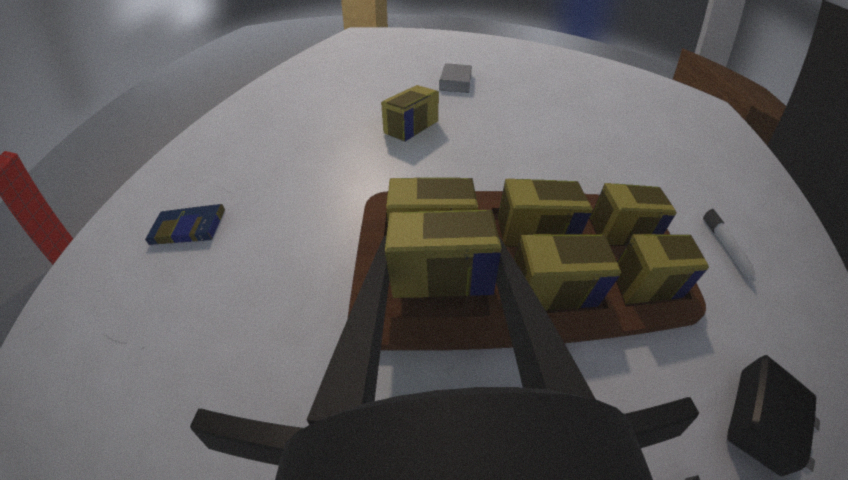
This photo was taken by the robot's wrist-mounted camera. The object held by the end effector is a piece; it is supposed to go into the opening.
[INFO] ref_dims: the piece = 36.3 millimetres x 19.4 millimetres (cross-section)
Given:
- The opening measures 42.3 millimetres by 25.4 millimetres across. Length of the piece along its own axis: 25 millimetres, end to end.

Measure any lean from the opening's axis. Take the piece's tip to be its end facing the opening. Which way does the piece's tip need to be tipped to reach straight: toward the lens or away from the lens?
Away from the lens, by 5°.
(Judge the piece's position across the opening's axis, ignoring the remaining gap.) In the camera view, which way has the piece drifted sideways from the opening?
To the right
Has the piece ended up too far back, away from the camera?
Yes
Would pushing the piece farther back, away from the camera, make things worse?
Yes
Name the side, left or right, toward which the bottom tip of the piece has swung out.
right
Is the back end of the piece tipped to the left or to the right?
left
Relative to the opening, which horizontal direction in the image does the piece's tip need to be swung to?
Left
